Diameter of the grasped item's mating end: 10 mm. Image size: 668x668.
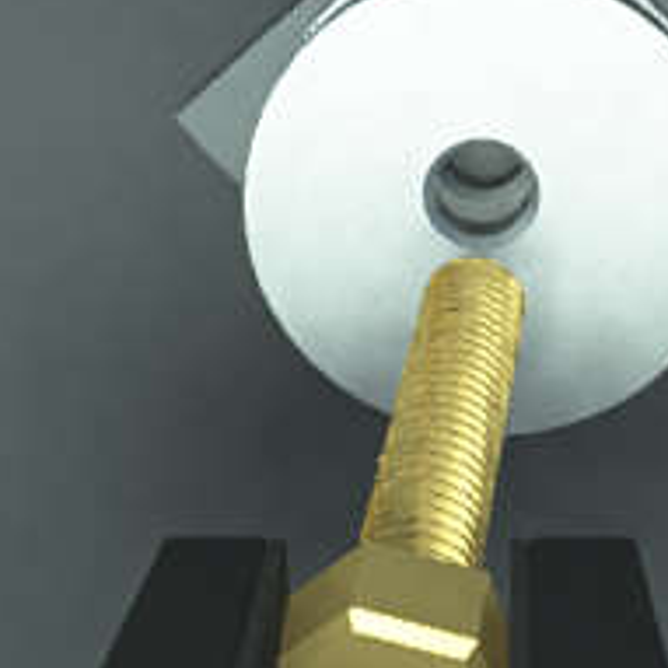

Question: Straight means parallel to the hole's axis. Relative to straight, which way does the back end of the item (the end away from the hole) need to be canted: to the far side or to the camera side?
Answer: Camera side
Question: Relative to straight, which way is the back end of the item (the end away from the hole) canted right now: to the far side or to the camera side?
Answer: Far side
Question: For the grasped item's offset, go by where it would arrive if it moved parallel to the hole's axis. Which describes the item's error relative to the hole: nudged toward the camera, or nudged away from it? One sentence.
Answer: It's nudged away from the camera.
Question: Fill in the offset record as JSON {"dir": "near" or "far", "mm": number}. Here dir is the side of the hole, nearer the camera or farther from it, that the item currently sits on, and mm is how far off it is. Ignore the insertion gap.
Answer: {"dir": "far", "mm": 0.7}
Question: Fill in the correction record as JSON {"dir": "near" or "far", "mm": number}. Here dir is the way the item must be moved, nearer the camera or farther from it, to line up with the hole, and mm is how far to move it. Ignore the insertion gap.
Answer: {"dir": "near", "mm": 0.7}
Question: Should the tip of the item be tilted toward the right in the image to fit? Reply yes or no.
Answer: no
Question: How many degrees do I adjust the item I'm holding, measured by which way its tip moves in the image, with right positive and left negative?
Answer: -4.9°
